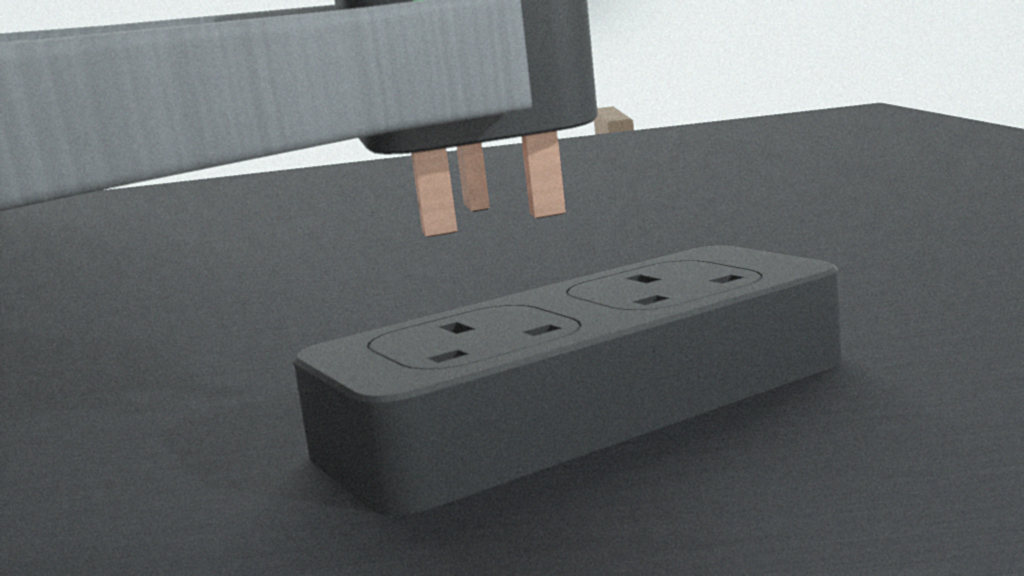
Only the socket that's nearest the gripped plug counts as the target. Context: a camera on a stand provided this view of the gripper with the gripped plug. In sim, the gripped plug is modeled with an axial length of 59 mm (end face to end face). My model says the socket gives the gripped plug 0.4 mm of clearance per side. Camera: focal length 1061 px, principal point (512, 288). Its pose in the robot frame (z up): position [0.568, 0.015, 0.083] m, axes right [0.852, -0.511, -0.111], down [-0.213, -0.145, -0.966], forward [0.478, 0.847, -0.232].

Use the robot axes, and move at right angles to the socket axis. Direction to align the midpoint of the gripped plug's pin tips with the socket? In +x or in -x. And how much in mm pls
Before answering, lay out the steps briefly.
Move right ≈ -5.2 mm, along [0.89, -0.46, 0.00]
Move away from the camera ≈ -2.6 mm, along [0.46, 0.89, 0.00]
x: -5.2 × 0.89 + -2.6 × 0.46 = -5.8 mm
Answer: -x, 5.8 mm
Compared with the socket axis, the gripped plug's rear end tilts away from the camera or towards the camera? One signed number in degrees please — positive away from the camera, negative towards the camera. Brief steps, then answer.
If it were straight, the gripped plug would be seen about 81° from end-on
It's seen about 77° from end-on
Its rear end leans 81 - 77 = 4° towards the camera, so its bottom points away from the camera
Answer: -4
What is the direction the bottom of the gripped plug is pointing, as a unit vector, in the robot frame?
[0.04, 0.05, -1.00]
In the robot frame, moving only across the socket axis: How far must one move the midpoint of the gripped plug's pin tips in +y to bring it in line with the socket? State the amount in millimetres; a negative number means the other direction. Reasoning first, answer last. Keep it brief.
Move right ≈ -5.2 mm, along [0.89, -0.46, 0.00]
Move away from the camera ≈ -2.6 mm, along [0.46, 0.89, 0.00]
y: -5.2 × -0.46 + -2.6 × 0.89 = 0.1 mm
Answer: 0.1
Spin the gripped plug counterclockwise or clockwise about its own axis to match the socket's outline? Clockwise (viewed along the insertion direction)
counterclockwise
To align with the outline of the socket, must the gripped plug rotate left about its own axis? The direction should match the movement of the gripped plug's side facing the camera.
no
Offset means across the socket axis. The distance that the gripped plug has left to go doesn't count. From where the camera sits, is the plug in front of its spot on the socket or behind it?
behind
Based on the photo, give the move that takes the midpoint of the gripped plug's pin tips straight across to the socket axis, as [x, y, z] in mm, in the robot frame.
[-5.8, 0.1, 0.0]
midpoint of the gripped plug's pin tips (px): (484, 214)
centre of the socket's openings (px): (473, 334)
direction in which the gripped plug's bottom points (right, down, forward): [0.12, 0.95, 0.30]
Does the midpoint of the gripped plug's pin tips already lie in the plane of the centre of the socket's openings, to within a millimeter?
no
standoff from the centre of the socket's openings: 24.3 mm
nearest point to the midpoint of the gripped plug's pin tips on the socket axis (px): (459, 220)
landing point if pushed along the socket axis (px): (497, 327)
